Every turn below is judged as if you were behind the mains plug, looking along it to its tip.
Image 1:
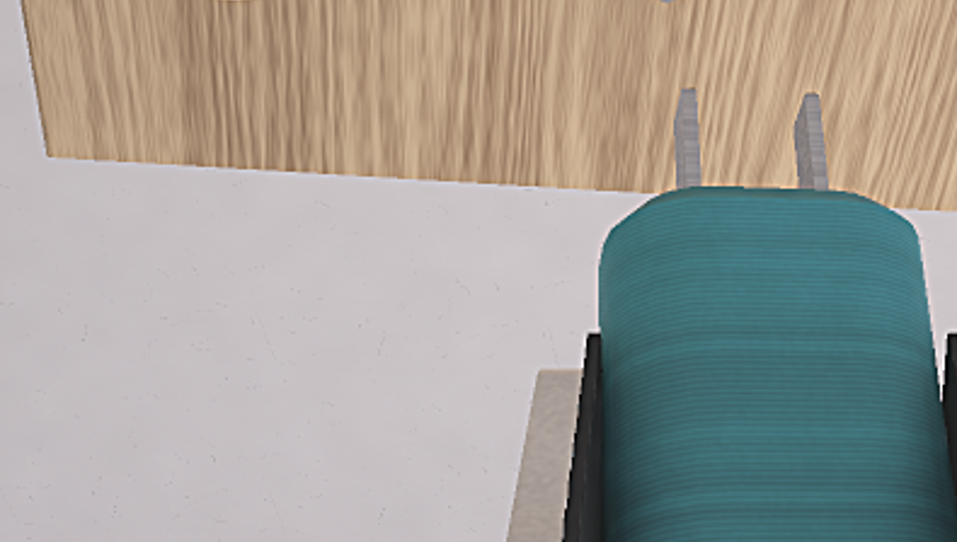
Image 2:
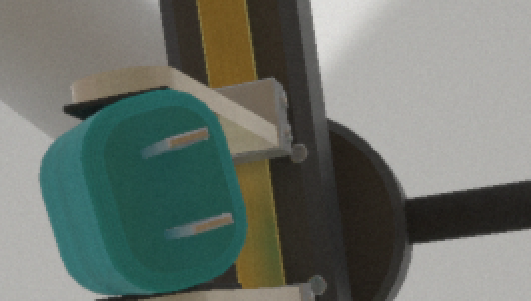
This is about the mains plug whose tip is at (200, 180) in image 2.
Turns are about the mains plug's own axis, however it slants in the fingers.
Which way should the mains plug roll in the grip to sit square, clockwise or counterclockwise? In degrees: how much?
9° counterclockwise

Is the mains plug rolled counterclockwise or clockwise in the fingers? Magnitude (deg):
9° clockwise
